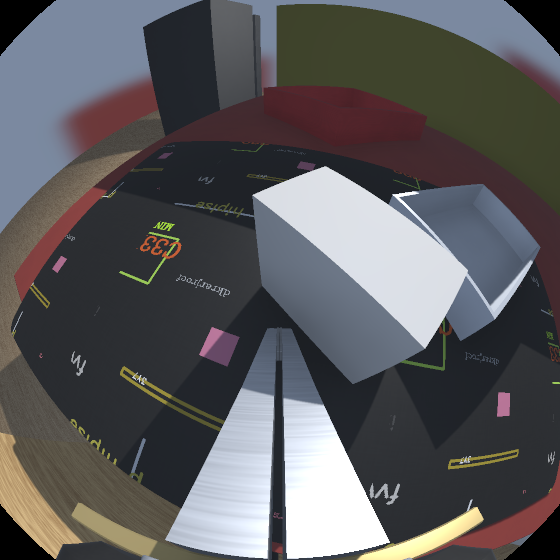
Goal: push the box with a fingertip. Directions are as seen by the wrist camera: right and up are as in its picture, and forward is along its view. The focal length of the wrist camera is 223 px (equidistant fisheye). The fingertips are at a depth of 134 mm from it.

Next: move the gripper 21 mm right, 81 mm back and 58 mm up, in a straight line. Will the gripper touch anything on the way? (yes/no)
yes
